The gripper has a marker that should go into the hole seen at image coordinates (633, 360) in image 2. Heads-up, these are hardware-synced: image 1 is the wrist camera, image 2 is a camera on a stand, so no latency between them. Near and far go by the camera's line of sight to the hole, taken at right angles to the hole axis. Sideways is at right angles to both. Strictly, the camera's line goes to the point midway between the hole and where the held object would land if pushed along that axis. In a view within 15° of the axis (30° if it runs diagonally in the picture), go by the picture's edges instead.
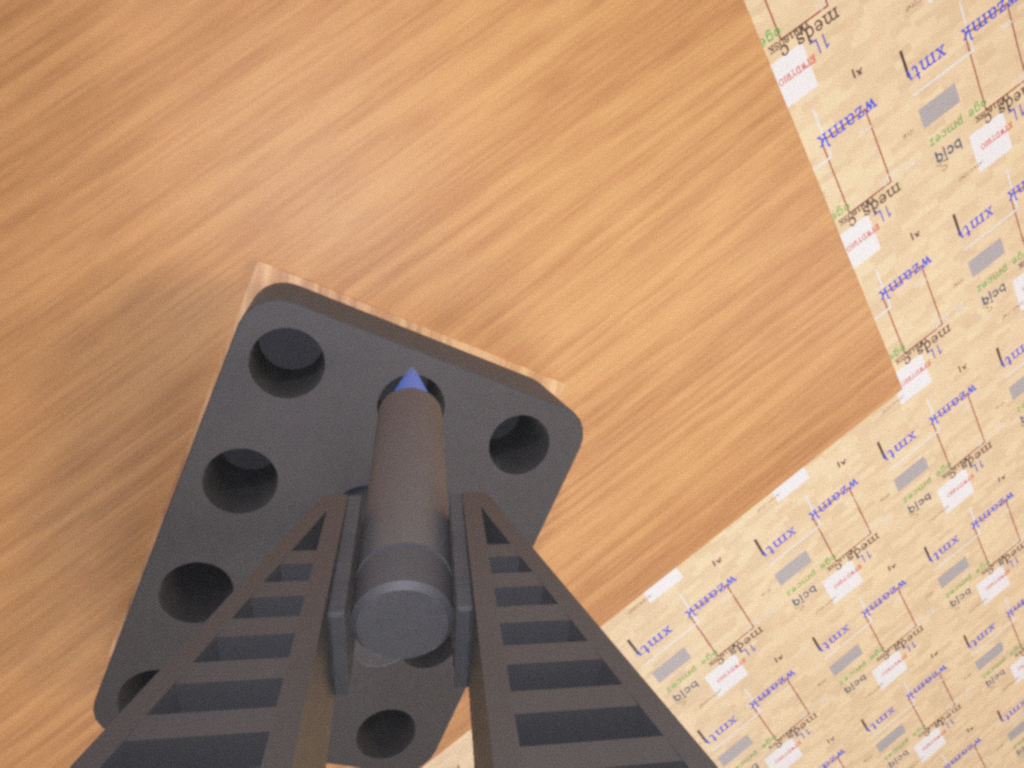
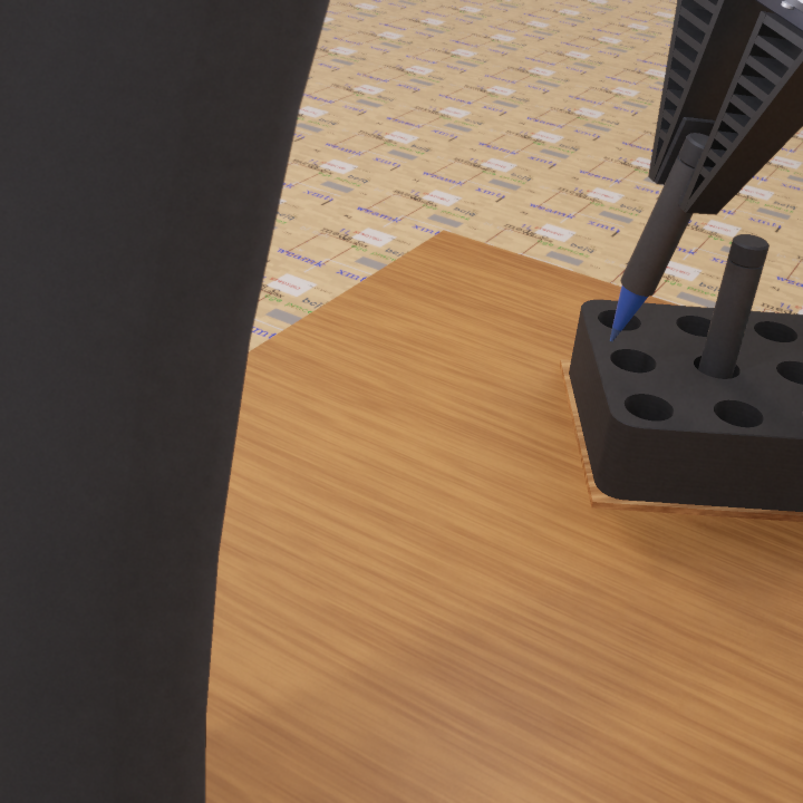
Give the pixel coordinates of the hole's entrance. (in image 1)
[411, 407]
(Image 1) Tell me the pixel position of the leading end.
[411, 369]
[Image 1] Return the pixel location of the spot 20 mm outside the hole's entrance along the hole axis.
[420, 427]
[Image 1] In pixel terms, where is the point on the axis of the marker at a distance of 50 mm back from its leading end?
[408, 454]
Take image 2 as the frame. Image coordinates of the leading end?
[611, 340]
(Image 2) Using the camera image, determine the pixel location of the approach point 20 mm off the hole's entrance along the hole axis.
[641, 324]
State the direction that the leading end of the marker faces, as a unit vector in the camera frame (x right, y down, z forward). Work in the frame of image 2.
[-0.27, 0.77, 0.58]
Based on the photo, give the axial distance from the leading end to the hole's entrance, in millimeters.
14.5 mm
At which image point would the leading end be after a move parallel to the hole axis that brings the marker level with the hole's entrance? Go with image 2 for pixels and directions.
[605, 367]
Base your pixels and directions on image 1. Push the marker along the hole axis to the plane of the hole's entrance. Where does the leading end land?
[405, 358]
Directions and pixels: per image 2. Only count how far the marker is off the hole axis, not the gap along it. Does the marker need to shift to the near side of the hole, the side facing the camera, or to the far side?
far
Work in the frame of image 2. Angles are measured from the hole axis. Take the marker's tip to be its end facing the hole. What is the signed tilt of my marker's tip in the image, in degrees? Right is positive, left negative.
-12°
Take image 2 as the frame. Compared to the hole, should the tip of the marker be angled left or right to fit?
Right.
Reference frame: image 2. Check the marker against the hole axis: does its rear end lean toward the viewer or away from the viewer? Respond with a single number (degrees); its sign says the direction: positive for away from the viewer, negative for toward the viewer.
-1
